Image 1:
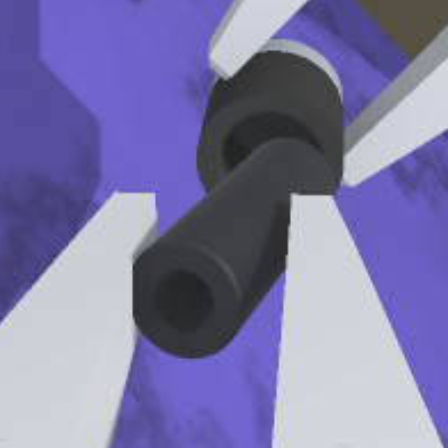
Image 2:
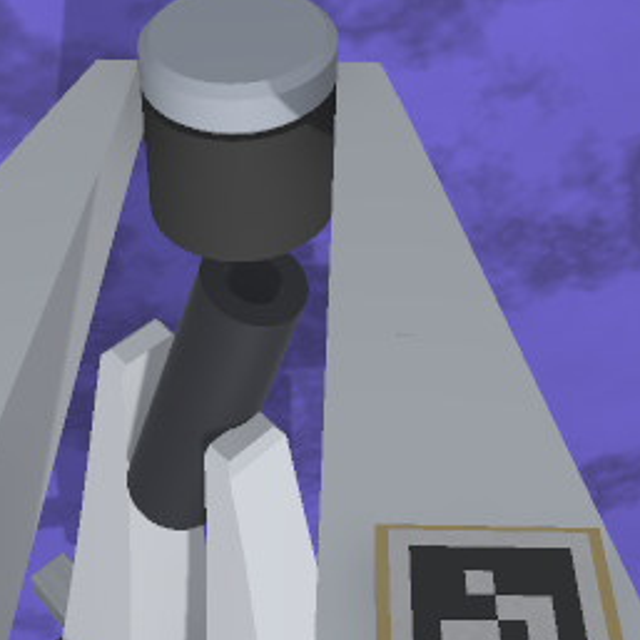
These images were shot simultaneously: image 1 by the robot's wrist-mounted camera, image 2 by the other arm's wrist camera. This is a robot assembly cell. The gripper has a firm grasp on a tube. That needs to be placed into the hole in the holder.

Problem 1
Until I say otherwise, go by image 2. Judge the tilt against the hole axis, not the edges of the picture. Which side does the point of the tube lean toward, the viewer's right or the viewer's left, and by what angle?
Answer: The viewer's right, 16°
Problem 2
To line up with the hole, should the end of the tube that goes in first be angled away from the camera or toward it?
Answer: away
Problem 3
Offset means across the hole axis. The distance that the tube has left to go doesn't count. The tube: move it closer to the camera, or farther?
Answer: Farther
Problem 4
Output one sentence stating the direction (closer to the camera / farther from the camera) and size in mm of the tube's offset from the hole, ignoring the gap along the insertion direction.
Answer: The tube is 4.6 mm closer to the camera.
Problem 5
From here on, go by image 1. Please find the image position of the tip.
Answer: (289,184)
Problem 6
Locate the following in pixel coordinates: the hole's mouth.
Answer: (270,161)
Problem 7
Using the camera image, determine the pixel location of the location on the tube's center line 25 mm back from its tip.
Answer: (245,232)
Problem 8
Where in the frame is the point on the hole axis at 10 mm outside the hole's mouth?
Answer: (267,186)
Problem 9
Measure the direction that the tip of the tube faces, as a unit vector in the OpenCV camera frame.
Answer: [0.28, -0.15, 0.95]
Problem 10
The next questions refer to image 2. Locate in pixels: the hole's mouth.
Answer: (244,194)
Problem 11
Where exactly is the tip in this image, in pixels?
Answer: (254,279)
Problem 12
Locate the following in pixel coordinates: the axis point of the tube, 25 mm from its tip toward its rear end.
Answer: (214,382)
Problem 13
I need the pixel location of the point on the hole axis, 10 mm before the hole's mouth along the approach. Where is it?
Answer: (246,244)
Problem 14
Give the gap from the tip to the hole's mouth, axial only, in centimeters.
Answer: 1.28 cm
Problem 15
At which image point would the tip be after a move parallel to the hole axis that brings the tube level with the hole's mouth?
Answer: (251,214)
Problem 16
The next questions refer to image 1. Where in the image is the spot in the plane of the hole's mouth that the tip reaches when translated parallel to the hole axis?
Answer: (291,151)
